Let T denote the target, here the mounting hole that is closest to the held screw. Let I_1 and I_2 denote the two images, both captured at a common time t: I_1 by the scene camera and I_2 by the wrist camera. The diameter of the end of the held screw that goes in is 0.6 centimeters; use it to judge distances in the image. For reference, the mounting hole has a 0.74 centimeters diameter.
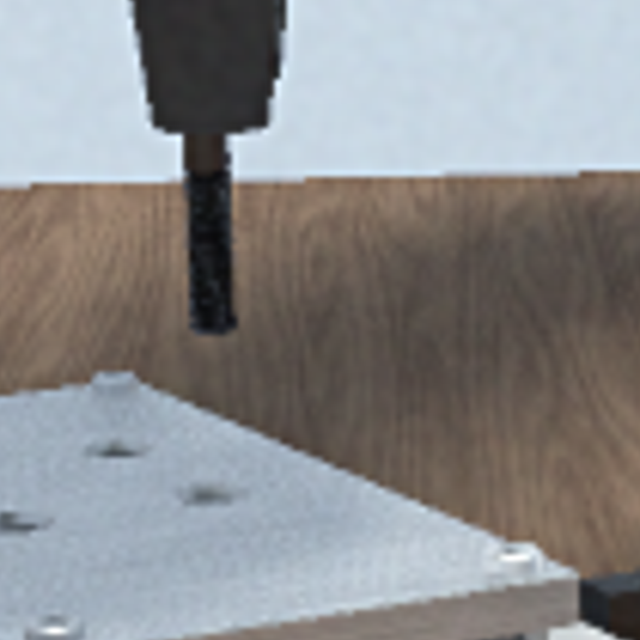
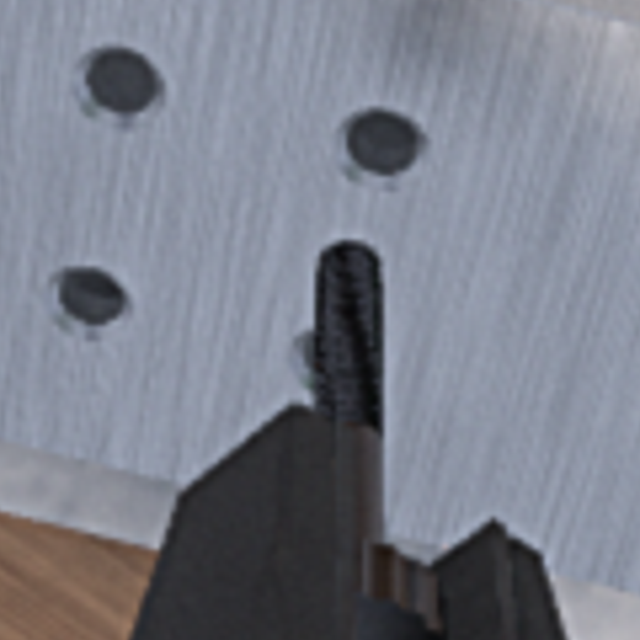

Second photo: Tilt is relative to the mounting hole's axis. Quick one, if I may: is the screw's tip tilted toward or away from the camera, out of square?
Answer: Toward

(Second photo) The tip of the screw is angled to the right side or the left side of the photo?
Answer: It is angled to the left side.
